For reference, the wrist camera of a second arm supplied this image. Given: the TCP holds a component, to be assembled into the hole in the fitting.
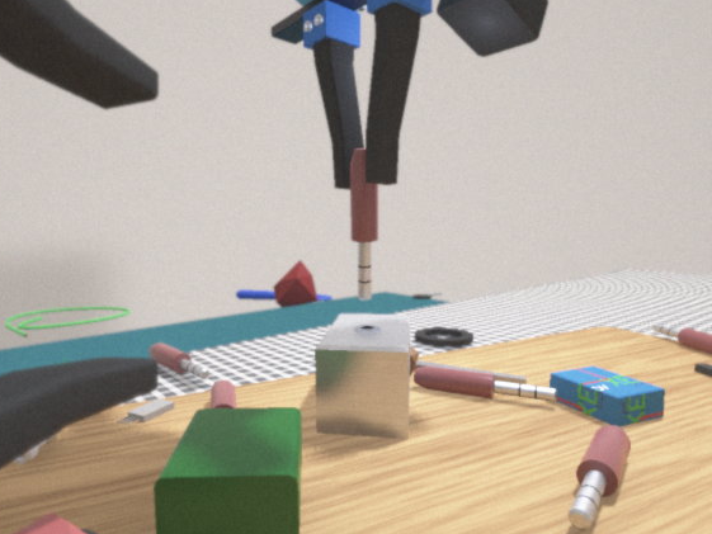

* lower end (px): [364, 298]
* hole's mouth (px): [367, 327]
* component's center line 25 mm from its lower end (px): [364, 249]
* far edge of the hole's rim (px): [367, 326]
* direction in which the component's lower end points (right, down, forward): [0.03, 0.95, 0.30]
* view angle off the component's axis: 69°
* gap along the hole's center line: 14.5 mm
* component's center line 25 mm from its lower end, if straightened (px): [364, 247]
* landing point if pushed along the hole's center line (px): [364, 327]

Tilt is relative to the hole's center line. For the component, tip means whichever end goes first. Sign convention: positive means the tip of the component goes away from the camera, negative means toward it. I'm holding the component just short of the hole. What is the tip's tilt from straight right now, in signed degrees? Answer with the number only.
12

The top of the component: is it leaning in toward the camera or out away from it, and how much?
In toward the camera, 12 degrees

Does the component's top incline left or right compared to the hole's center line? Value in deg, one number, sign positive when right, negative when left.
0

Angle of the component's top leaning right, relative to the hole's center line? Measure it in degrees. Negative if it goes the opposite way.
0

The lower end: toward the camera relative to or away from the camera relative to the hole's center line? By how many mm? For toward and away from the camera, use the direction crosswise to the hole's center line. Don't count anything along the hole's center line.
Unclear from this view: probably between 2.0 mm toward and 10.0 mm away. I'd look again from closer, or from another side.
